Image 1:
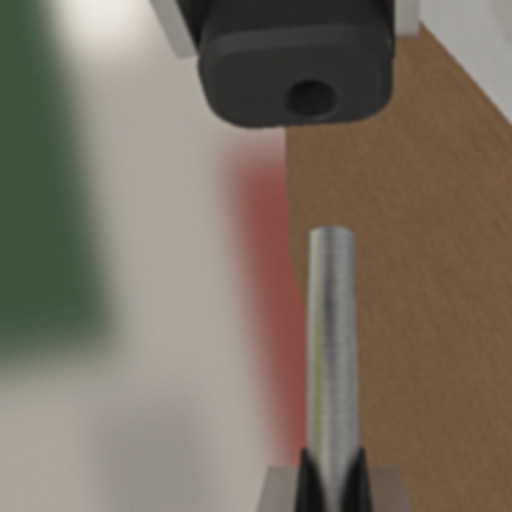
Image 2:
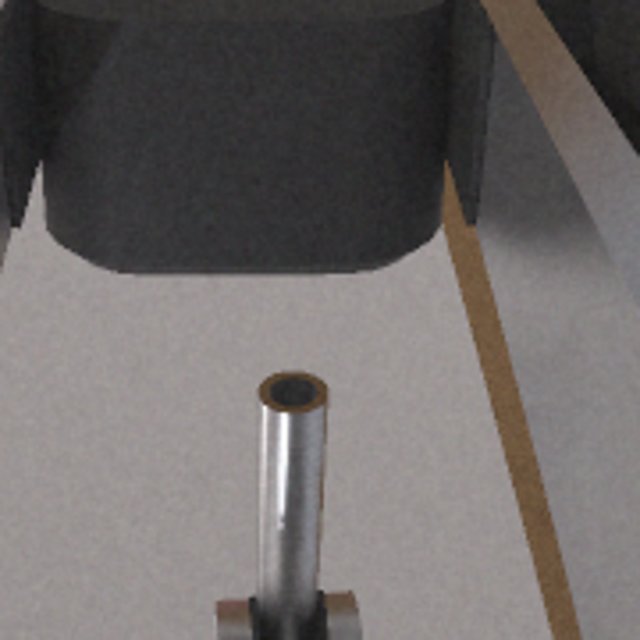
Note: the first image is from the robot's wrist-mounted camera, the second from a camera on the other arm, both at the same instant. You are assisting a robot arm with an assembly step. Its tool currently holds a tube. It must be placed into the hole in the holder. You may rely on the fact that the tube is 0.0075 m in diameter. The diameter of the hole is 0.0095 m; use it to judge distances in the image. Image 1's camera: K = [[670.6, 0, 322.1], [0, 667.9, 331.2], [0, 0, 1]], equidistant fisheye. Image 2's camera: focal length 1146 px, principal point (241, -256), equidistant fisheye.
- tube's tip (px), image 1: (330, 238)
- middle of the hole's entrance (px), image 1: (311, 100)
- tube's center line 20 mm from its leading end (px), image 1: (332, 353)
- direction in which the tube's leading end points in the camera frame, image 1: [0.00, -0.92, 0.39]
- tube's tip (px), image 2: (293, 392)
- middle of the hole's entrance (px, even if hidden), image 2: (269, 203)
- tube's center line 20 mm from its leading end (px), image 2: (289, 516)
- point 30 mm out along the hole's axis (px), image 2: (268, 447)
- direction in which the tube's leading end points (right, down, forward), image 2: [0.00, -0.99, -0.14]
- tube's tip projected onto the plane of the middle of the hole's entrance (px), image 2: (296, 177)
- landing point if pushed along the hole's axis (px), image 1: (329, 120)
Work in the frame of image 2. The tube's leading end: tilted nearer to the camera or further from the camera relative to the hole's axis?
nearer
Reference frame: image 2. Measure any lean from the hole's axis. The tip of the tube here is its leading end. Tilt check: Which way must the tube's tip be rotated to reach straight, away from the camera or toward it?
The tip must be rotated 3° away from the camera.
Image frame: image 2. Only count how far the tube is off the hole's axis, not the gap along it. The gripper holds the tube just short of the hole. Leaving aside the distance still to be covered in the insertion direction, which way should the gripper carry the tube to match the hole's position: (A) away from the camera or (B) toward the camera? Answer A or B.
B
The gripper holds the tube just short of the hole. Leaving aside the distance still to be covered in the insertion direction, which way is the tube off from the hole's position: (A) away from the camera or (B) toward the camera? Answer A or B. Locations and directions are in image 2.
A
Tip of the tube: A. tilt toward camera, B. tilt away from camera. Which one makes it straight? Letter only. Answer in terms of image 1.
B
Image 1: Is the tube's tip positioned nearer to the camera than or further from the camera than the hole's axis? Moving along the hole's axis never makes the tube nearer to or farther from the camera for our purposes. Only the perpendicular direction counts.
further
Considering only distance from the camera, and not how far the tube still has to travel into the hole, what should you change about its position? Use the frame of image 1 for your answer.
Move it closer to the camera
